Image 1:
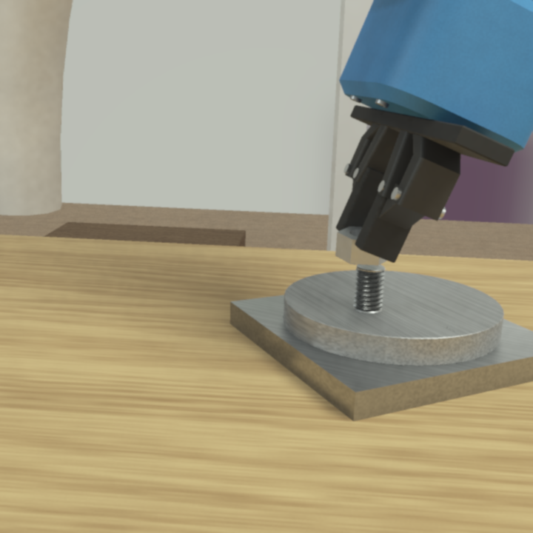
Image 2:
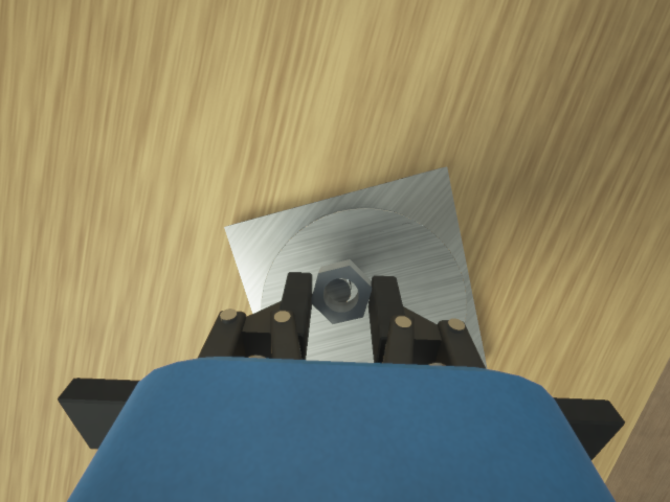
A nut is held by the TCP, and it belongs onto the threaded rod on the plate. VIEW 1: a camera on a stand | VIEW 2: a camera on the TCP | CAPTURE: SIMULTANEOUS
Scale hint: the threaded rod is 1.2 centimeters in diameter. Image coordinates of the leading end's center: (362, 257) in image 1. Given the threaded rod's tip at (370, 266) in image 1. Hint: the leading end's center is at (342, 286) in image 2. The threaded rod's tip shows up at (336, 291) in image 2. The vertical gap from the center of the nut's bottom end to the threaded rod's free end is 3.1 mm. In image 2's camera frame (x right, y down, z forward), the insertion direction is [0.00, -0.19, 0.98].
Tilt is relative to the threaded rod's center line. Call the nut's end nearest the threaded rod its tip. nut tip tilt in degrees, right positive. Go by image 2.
3
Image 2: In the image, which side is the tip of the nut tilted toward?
Right
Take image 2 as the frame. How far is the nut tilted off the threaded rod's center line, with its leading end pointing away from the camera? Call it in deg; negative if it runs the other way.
0
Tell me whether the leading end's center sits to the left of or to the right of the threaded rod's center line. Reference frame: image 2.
right
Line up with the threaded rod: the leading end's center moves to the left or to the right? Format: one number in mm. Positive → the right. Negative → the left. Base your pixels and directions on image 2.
-2.1
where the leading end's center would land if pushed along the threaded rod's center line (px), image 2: (341, 284)
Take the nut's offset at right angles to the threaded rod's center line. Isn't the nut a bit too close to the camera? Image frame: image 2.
Yes
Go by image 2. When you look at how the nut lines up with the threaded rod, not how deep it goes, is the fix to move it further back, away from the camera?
Yes
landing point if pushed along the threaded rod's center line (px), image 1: (362, 265)
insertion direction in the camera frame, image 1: [-0.03, 0.96, 0.27]
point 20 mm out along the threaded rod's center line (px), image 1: (374, 217)
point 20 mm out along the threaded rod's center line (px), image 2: (337, 310)
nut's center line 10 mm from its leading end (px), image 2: (340, 295)
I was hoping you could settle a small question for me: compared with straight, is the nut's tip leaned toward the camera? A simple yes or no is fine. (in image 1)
No
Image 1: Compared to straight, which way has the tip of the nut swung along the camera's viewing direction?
Away from the camera
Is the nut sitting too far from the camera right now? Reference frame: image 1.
Yes
